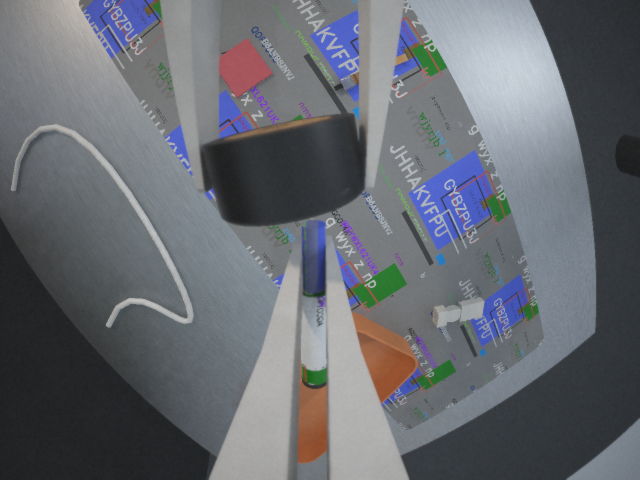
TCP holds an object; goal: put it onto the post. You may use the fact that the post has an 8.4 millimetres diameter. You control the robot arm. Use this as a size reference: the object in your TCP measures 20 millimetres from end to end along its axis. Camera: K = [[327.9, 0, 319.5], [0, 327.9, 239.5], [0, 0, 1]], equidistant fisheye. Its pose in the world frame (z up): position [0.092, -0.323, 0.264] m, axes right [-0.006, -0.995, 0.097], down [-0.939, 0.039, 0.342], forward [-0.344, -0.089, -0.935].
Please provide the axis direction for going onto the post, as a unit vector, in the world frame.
[-1.00, 0.00, -0.06]
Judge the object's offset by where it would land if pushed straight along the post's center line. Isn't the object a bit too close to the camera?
Yes
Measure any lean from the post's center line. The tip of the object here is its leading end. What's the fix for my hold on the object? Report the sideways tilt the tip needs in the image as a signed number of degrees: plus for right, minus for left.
-10°
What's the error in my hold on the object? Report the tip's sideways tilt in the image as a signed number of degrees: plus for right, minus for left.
10°
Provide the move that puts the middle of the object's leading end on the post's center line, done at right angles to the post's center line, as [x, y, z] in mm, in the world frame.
[1.2, -7.3, -19.0]
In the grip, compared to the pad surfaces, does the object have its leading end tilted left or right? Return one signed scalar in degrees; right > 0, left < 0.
10
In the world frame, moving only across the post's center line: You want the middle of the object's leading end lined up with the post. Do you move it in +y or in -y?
-y
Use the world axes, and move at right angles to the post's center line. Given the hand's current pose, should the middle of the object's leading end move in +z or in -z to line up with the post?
-z
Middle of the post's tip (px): [313, 224]
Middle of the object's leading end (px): [292, 198]
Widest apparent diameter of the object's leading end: 147 px
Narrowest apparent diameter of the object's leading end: 41 px
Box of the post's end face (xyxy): [301, 219, 325, 228]
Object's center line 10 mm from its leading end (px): [284, 162]
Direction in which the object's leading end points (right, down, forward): [0.17, 0.90, 0.40]
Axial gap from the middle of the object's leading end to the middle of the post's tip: 15.1 mm
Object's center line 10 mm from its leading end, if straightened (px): [291, 161]
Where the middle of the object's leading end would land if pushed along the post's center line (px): [293, 248]
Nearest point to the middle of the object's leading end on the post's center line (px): [313, 181]
